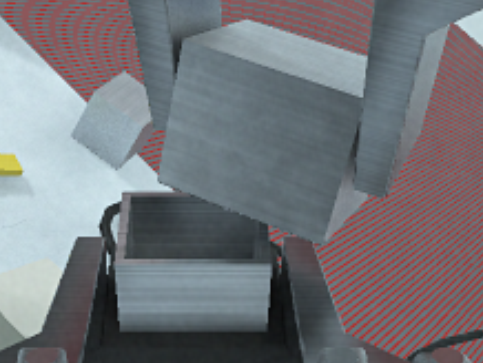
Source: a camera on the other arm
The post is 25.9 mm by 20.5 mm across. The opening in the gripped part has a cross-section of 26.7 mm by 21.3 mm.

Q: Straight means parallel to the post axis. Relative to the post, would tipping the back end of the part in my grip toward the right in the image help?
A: No
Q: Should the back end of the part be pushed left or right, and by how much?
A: Left, 10°
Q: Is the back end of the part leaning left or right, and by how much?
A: Right, 10°
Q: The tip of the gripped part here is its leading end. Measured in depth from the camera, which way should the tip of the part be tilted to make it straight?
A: Away from the camera
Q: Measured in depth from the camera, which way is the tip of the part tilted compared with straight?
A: Toward the camera
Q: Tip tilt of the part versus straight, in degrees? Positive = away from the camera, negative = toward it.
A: -12°
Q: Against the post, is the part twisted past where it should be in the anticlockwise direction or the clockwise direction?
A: clockwise
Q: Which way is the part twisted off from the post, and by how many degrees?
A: Clockwise, 28°
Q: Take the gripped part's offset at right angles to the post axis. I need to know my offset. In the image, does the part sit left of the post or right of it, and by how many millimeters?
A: Right of it, 12.3 mm
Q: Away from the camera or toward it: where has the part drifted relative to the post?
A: Away from it
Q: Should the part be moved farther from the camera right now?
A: No
